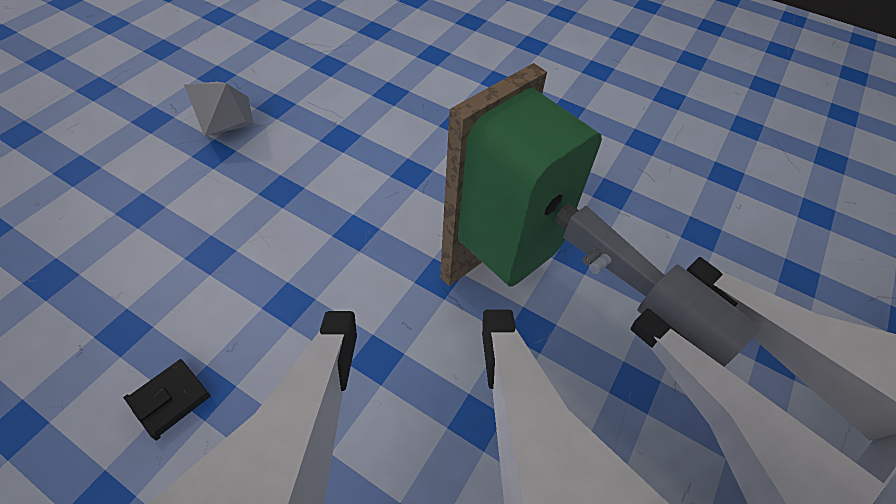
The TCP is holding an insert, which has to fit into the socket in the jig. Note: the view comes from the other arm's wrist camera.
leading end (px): (562, 212)
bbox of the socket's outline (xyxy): [545, 195, 562, 214]
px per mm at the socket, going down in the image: 2.8
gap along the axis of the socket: 3 mm
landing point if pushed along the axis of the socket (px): (557, 208)
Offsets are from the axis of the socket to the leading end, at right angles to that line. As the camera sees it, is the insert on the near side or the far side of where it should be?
the far side
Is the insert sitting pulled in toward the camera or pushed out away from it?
Pushed out away from the camera, 6 mm.
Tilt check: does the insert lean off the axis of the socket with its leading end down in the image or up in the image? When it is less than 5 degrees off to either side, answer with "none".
none
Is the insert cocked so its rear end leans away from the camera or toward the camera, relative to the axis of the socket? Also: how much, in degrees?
0 degrees
